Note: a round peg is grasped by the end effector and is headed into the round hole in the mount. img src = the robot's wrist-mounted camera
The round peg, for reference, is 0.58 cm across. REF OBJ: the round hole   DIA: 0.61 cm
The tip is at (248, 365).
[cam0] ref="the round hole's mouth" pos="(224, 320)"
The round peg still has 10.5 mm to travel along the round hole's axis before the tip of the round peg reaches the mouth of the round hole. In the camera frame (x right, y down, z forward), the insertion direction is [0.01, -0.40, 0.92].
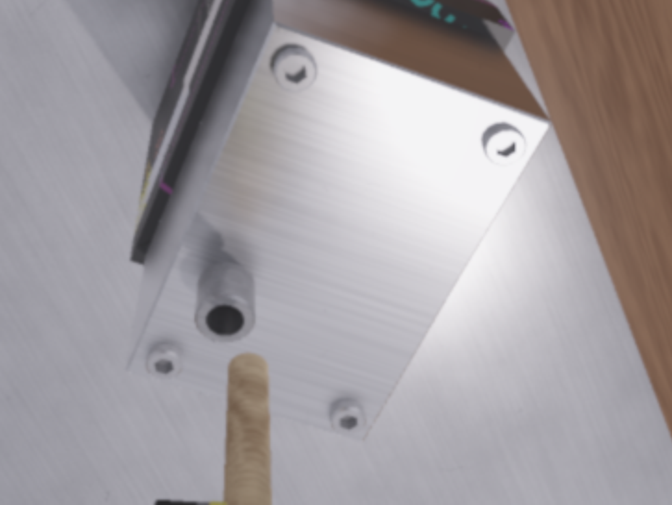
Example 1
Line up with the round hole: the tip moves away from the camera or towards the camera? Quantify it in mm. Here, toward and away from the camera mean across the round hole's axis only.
away, 0.8 mm
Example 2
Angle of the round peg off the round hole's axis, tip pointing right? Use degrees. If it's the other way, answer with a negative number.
0
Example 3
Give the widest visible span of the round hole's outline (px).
39 px
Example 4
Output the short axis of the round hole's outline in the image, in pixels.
31 px
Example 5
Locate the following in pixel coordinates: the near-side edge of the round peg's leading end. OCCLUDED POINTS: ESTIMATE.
(248, 353)
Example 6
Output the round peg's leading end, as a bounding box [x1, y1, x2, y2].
[232, 353, 263, 377]
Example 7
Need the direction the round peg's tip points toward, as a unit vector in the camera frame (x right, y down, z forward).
[0.01, -0.40, 0.92]
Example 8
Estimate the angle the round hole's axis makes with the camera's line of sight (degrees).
40°
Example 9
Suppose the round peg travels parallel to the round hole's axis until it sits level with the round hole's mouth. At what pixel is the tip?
(248, 316)
